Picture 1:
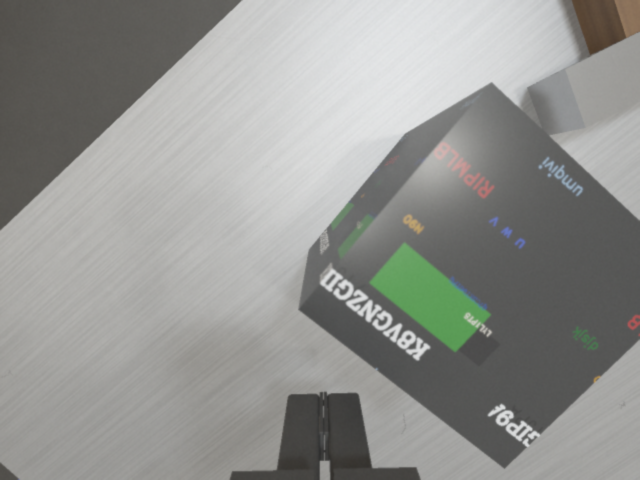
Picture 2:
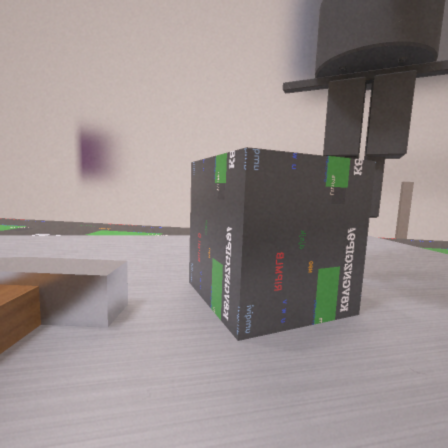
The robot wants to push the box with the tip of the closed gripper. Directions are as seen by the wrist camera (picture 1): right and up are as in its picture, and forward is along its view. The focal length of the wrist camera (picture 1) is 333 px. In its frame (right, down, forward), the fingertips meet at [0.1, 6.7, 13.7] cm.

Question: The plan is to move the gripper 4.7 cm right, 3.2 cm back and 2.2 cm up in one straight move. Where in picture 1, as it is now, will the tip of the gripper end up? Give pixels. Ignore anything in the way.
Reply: [473, 385]

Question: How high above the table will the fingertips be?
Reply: 8.1 cm

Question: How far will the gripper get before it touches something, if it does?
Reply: About 3.0 cm
